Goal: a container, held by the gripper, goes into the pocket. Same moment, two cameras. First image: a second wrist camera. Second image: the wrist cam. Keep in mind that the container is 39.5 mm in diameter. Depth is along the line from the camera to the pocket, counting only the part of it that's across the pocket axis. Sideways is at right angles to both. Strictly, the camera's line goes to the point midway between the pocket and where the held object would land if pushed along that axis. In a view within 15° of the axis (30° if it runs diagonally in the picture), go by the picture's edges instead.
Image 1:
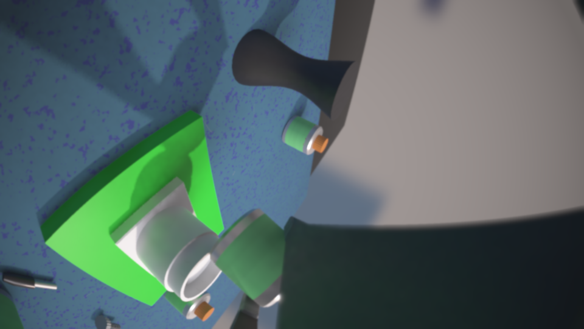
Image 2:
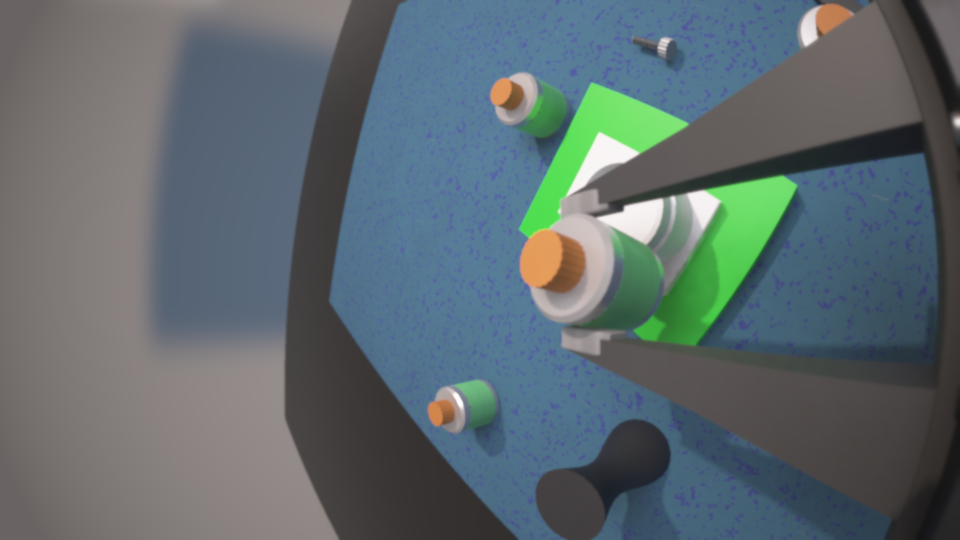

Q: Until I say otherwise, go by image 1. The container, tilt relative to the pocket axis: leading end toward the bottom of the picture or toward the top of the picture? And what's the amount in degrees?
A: up, 7.3°
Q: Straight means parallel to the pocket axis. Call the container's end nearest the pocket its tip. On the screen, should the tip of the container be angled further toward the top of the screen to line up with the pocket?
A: No
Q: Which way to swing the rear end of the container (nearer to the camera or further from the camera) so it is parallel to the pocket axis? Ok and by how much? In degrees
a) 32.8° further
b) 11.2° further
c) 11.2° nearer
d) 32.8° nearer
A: c
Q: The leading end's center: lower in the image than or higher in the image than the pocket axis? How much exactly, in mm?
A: higher, 30 mm
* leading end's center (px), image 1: [233, 232]
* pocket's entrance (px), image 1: [206, 274]
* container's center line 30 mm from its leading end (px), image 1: [274, 269]
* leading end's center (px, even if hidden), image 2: [625, 286]
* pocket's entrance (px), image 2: [616, 206]
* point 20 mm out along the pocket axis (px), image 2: [593, 199]
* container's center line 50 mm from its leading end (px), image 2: [544, 259]
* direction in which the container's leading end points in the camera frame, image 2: [0.81, 0.21, 0.55]
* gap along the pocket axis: 4 mm
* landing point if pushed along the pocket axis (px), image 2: [630, 286]
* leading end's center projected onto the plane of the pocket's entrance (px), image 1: [227, 227]
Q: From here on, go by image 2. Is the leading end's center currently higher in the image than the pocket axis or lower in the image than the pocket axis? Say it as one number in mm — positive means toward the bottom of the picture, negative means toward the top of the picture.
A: 34
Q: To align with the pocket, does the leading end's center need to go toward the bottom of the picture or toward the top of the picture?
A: up
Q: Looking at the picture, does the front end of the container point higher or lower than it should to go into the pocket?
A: lower
